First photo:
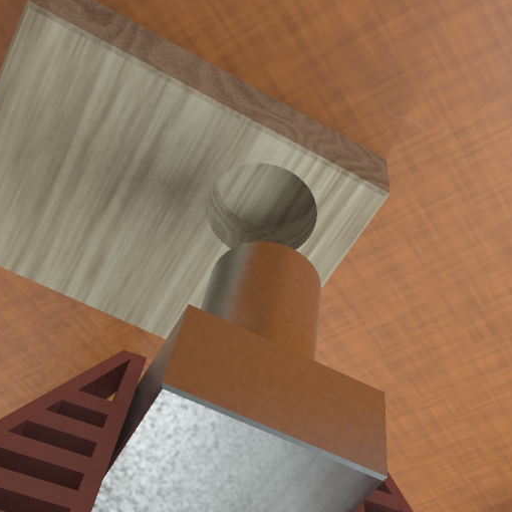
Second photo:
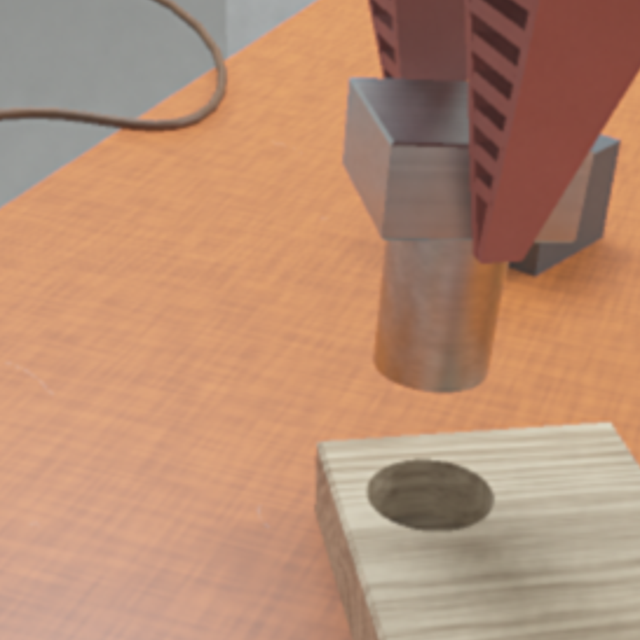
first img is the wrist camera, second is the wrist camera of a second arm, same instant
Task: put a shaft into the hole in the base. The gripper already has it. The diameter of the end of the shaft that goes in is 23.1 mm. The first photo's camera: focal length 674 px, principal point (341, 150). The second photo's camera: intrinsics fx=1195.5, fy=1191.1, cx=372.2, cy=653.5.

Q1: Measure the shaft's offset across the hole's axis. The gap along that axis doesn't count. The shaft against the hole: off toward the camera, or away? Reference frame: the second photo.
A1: away
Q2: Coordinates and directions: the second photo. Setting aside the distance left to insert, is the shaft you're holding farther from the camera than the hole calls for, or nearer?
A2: Farther
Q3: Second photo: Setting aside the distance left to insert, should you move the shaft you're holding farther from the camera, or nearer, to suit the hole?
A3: Nearer
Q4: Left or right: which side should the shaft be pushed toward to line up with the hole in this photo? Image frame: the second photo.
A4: right
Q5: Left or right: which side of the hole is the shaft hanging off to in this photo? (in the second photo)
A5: left
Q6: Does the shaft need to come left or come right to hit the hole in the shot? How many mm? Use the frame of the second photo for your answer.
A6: Right, 2 mm
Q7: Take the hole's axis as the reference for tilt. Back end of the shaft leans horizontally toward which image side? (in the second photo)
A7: Right
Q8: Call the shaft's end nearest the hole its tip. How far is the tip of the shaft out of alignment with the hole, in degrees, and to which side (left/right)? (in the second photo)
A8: 2 degrees, left
